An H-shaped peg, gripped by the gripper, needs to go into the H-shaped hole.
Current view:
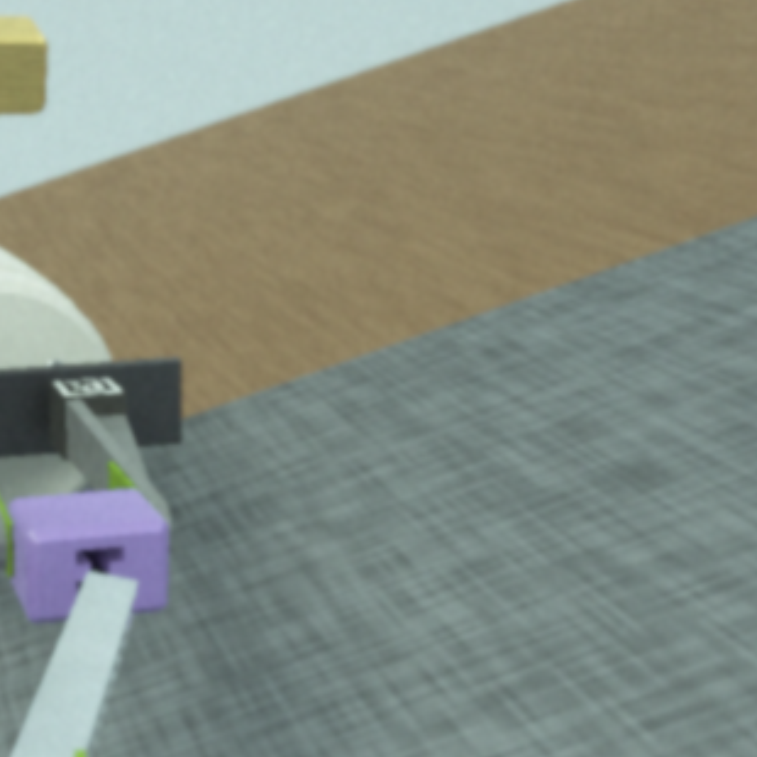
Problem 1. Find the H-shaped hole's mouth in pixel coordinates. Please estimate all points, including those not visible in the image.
[100, 571]

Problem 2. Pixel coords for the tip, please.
[109, 599]

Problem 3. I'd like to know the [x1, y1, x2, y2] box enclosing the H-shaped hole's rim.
[75, 546, 124, 595]

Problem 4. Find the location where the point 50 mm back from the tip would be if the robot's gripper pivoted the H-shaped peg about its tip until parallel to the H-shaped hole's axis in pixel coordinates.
[201, 742]

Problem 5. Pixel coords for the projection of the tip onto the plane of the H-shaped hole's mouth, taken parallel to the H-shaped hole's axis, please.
[92, 572]

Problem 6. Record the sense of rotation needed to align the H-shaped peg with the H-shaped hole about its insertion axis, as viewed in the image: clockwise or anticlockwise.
anticlockwise

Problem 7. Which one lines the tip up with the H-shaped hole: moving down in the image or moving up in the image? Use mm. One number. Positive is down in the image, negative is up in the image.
-0.1

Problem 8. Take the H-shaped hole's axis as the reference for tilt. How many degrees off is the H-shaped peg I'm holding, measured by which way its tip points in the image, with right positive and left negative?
22.4°

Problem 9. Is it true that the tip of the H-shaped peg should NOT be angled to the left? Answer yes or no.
no

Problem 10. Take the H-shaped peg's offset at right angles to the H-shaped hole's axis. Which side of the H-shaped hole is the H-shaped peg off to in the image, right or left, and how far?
Left, 1.5 mm
